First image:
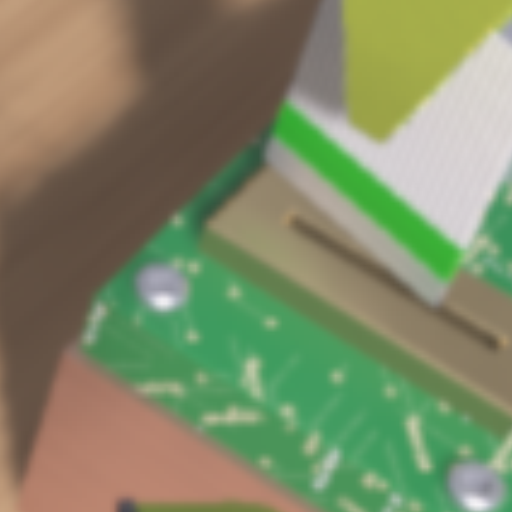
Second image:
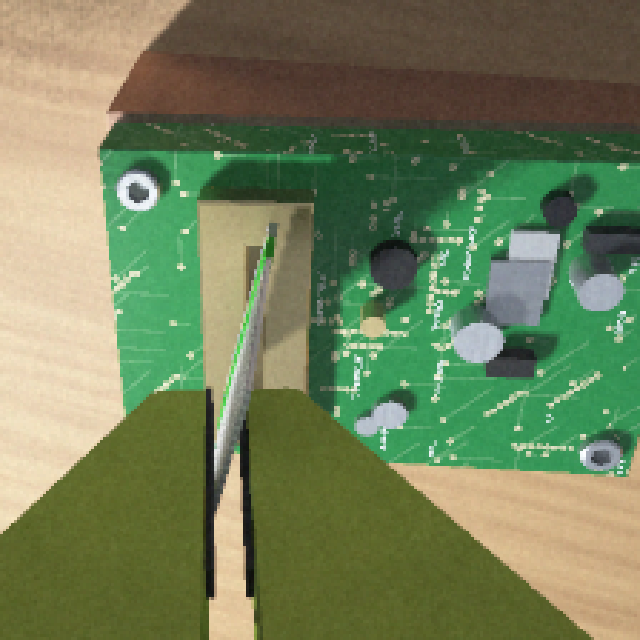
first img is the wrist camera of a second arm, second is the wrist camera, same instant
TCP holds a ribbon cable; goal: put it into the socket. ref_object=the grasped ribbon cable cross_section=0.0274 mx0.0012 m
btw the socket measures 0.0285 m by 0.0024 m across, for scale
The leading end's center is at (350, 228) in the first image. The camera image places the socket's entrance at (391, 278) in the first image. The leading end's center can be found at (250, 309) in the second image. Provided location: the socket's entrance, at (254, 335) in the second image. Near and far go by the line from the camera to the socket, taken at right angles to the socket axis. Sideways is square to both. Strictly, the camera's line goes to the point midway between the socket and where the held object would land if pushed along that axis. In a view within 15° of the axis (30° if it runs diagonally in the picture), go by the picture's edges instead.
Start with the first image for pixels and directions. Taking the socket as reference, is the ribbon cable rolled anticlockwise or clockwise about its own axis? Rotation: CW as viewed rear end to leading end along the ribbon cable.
Clockwise
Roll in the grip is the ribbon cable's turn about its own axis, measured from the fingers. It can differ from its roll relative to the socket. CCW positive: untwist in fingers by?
+13.3°
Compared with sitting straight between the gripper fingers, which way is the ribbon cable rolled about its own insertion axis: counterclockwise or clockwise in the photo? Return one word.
clockwise
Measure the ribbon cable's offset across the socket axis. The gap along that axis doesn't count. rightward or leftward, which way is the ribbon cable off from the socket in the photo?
leftward
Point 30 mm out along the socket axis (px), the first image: (473, 98)
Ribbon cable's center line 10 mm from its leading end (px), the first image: (374, 170)
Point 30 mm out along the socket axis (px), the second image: (233, 475)
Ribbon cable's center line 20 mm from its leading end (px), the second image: (235, 397)
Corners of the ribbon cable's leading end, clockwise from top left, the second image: (269, 221), (278, 223), (232, 388), (225, 386)
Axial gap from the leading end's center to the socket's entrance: 3.9 mm
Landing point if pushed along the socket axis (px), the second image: (252, 295)
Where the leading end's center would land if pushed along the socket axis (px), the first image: (341, 250)
